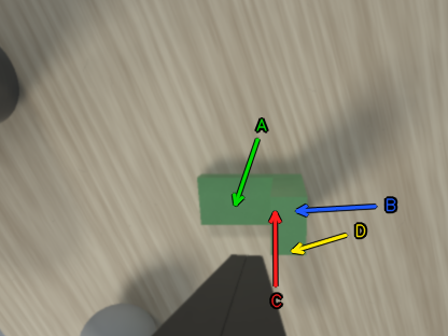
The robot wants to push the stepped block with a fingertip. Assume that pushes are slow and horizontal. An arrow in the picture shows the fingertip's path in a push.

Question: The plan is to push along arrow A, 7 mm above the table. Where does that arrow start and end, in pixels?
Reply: From [257, 139] to [235, 204]

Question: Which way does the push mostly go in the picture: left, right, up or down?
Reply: down

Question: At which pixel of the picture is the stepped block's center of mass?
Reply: [269, 206]

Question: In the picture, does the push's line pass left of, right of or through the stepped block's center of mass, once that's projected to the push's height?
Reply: Left of it

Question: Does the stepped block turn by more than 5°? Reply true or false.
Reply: true
